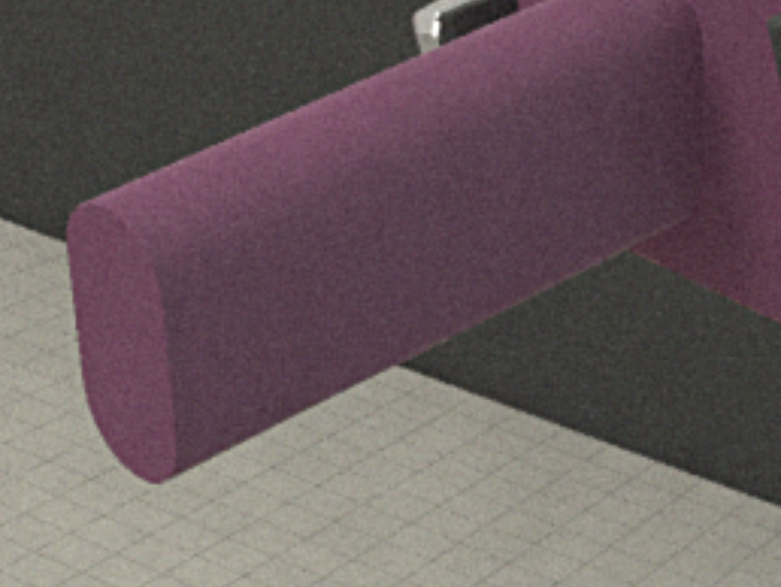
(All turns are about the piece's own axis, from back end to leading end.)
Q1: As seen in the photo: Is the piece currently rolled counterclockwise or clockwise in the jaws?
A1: Clockwise
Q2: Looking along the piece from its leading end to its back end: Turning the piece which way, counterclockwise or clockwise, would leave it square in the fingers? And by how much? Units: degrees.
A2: Counterclockwise, 18 degrees
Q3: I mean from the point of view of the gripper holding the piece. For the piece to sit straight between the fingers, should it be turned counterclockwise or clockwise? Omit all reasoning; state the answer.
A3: Clockwise
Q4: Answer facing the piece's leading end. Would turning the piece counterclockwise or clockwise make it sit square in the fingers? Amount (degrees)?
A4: Counterclockwise, 18 degrees
